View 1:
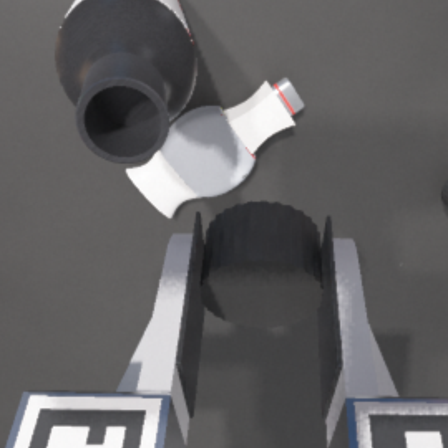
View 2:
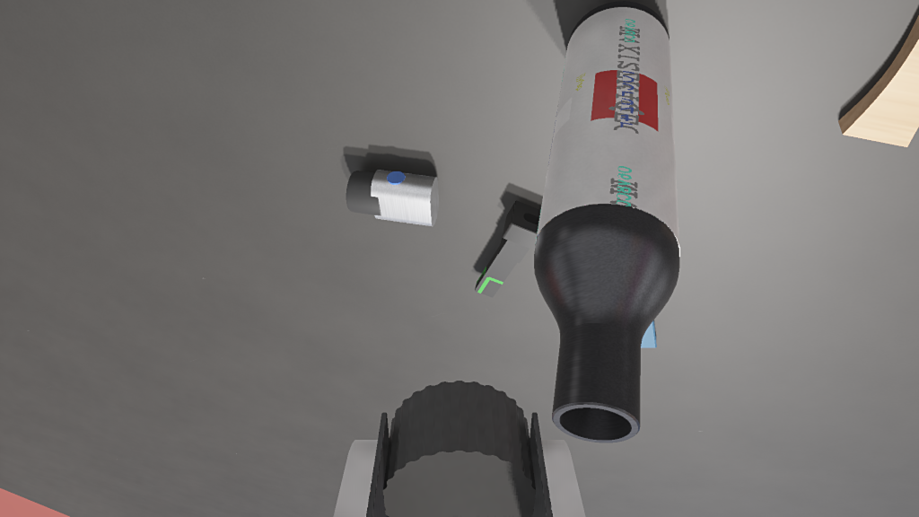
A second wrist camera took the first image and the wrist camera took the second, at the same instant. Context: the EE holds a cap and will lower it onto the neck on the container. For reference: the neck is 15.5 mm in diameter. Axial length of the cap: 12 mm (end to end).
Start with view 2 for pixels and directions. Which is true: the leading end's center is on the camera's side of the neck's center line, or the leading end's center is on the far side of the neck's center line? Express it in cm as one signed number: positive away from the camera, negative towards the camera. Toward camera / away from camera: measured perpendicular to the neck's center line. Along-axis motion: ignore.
-1.83

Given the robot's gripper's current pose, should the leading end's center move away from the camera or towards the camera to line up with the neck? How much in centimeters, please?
1.83 cm away

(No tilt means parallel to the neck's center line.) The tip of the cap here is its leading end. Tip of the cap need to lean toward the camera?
Yes

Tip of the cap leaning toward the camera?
No

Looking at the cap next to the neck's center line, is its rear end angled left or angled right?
Right
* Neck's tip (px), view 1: (123, 122)
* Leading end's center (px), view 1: (263, 240)
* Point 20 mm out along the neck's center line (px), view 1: (119, 173)
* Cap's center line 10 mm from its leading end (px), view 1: (261, 286)
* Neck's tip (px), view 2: (594, 424)
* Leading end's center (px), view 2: (459, 430)
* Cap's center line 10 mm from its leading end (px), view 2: (459, 489)
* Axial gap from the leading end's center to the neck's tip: 1.35 cm
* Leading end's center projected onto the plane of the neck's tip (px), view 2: (476, 353)
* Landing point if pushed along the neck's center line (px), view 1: (250, 203)

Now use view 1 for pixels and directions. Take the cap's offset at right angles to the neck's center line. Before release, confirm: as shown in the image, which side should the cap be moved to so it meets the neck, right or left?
Left

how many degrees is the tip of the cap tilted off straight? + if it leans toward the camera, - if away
+17°

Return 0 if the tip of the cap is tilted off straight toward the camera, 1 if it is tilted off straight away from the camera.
0
